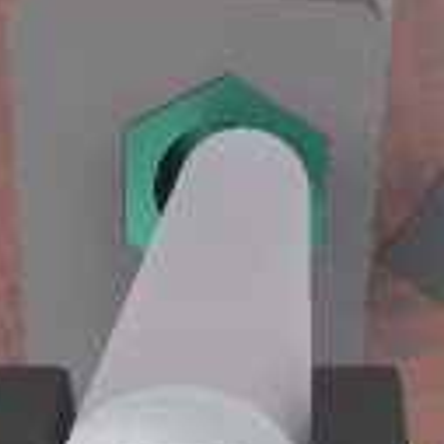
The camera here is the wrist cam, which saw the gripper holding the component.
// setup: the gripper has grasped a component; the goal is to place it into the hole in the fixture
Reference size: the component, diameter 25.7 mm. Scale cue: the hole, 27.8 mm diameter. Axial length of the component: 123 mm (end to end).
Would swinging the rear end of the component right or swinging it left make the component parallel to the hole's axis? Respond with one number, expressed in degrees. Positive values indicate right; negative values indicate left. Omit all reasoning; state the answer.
0
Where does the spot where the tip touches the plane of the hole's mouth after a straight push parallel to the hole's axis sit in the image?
(244, 193)
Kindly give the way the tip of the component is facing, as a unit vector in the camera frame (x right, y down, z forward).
[0.00, -0.42, 0.91]
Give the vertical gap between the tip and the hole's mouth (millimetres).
0.8
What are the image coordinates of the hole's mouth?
(224, 192)
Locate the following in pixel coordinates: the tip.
(243, 194)
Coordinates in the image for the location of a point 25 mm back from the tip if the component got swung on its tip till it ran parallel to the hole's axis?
(234, 236)
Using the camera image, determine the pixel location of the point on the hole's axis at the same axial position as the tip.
(224, 193)
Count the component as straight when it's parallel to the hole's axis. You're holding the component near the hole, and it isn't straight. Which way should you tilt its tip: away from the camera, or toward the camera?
toward
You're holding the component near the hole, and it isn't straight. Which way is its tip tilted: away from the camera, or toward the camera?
away
